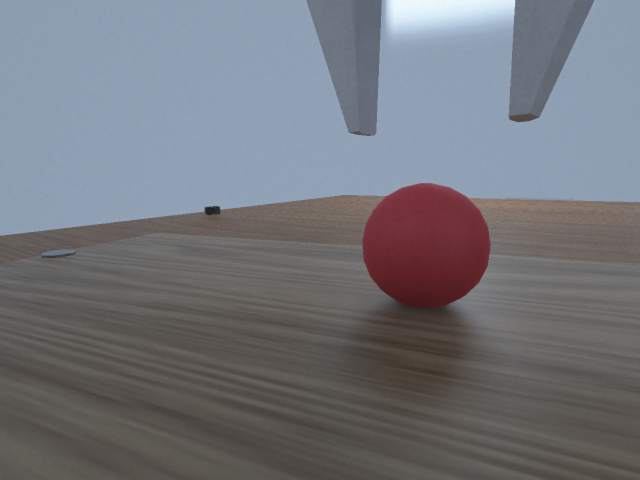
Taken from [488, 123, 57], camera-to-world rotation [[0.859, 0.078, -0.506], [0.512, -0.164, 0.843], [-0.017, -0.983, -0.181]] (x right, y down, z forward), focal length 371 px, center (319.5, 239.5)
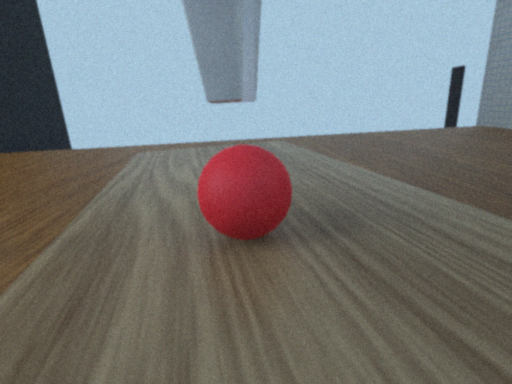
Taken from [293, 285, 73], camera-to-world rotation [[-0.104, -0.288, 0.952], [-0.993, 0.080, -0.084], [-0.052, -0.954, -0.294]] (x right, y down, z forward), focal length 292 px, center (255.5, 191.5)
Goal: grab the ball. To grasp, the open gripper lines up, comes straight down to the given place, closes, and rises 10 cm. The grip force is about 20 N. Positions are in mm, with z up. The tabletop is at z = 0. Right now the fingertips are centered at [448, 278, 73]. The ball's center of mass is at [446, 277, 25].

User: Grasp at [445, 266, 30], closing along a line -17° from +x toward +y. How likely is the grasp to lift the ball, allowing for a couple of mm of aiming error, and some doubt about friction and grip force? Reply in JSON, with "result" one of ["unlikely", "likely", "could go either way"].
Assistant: {"result": "could go either way"}
